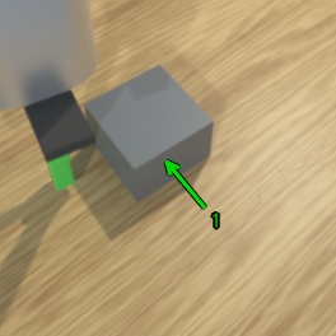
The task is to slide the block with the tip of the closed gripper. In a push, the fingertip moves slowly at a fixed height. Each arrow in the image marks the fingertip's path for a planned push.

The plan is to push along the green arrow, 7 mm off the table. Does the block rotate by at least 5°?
No
